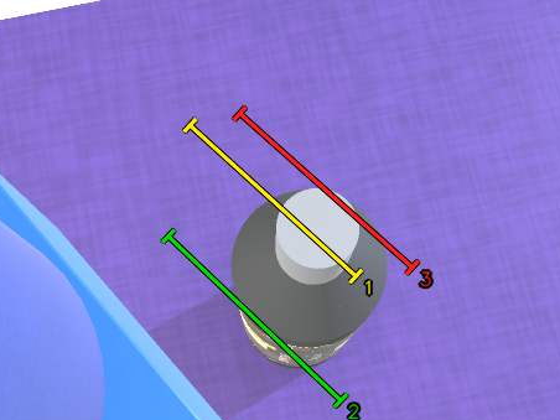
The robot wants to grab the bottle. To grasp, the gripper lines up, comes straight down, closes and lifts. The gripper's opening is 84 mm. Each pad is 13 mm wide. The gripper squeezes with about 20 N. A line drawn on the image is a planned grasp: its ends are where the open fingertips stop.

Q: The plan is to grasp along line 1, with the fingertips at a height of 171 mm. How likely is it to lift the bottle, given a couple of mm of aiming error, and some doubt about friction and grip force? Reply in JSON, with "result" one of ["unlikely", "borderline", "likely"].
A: {"result": "likely"}
